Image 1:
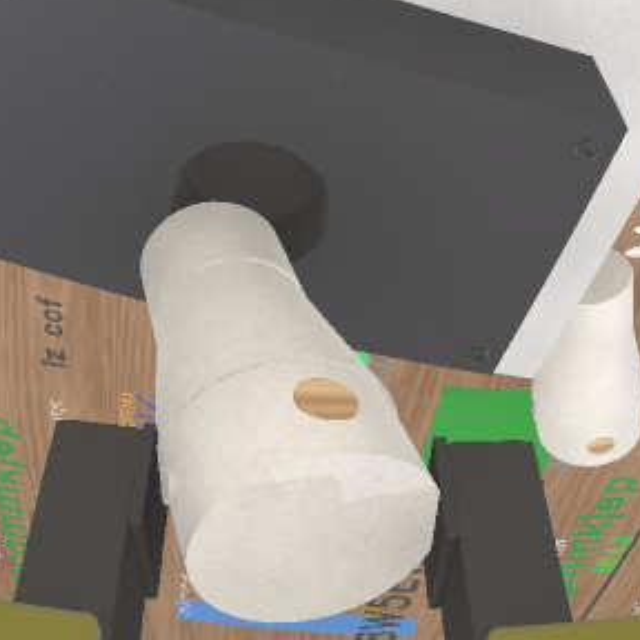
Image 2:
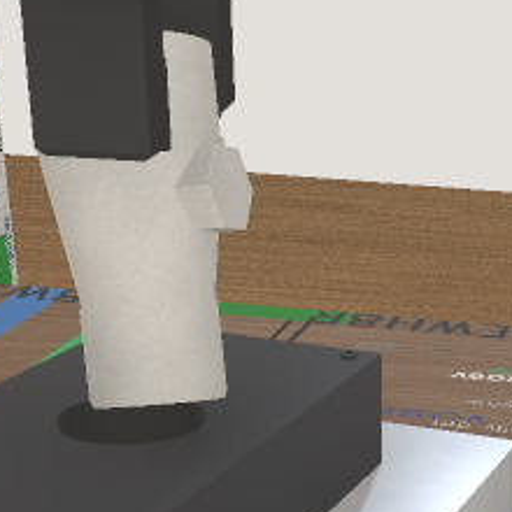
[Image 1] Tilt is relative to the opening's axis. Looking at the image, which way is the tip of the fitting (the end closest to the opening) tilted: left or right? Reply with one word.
left
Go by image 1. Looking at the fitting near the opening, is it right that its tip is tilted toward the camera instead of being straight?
No
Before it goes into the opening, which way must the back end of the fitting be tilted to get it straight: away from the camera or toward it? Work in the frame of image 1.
The back end must be tilted 9° away from the camera.
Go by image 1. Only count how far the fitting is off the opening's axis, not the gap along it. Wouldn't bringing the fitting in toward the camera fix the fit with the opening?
Yes
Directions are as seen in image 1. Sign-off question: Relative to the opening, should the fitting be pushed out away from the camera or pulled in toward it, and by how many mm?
In toward the camera, 8.3 mm
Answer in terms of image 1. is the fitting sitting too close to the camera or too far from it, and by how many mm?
too far from the camera, 8.3 mm
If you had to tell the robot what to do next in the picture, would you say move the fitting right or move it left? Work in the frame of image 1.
I'd say move it right.
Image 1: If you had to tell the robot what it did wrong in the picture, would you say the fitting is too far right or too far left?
I'd say it's too far left.
